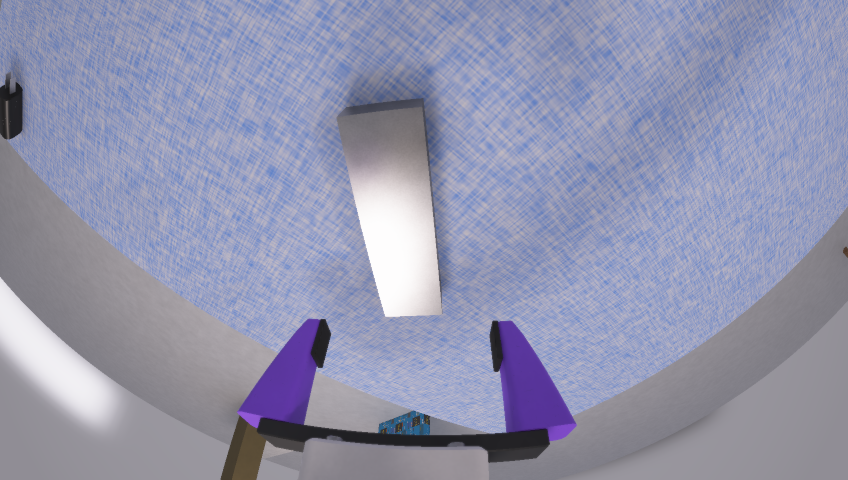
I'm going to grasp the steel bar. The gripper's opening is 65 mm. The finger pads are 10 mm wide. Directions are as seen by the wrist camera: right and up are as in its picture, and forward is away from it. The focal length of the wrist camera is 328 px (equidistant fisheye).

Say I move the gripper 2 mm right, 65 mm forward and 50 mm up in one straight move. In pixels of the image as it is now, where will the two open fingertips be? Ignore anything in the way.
(362, 215) and (473, 213)

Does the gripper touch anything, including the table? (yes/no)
yes

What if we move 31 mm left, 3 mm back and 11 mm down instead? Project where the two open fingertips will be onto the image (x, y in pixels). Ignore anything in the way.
(261, 346) and (410, 357)

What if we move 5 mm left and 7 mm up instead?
(317, 308) and (479, 310)
